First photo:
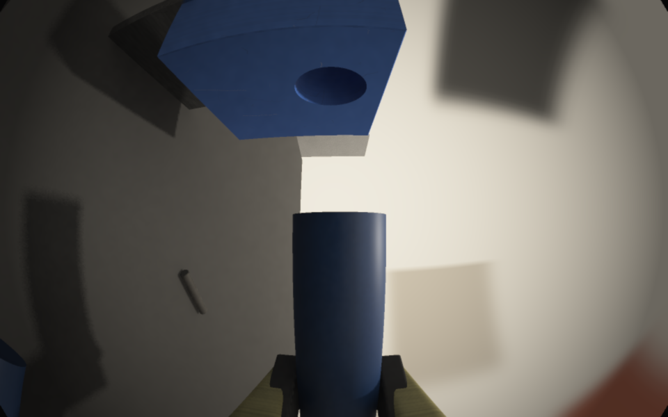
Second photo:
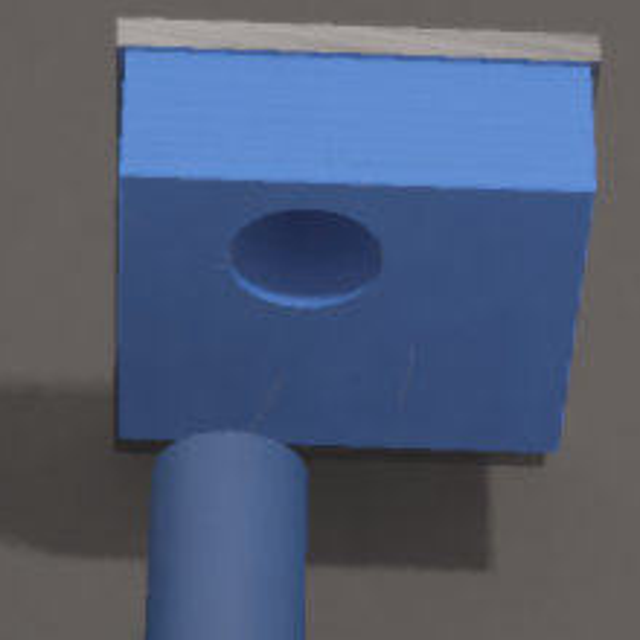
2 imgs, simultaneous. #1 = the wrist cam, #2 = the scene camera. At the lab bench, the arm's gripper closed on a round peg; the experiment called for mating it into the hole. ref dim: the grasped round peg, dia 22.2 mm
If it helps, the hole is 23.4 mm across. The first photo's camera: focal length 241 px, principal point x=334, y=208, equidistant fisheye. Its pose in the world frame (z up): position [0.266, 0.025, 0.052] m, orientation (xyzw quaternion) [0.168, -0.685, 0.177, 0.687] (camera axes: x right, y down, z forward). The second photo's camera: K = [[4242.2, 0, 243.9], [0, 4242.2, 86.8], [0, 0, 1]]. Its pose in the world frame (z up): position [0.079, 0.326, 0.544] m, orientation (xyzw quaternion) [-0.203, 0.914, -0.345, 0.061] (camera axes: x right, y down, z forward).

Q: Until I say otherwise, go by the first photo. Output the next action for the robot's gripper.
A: Shift the round peg 2 mm to the left and 10 mm away from the viewer. Then guide it straight in.
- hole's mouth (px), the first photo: x=330, y=88
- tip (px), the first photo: x=339, y=215
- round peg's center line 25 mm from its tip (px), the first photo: x=339, y=316
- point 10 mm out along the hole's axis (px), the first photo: x=331, y=114
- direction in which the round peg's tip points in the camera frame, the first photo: [0.00, -1.00, 0.09]
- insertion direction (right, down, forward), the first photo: [-0.01, -1.00, 0.09]
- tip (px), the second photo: x=229, y=476
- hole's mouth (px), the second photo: x=305, y=258
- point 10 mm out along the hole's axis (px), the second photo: x=304, y=311
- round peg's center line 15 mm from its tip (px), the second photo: x=226, y=564
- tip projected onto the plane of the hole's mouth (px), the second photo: x=235, y=248
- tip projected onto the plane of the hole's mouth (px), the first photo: x=336, y=69
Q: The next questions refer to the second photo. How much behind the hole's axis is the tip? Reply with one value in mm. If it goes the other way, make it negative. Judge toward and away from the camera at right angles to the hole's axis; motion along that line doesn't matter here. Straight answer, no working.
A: -2
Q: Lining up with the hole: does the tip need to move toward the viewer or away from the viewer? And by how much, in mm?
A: away, 2 mm
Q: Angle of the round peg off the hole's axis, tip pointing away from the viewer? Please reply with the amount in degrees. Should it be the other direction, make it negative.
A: -0.8
